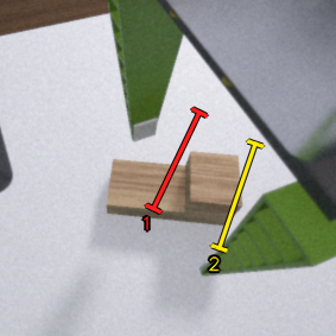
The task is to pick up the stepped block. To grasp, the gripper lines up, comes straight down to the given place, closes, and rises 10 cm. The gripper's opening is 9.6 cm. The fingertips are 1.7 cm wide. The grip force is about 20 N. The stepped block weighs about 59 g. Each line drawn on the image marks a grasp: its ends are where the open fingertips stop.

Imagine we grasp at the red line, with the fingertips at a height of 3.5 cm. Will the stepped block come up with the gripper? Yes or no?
No
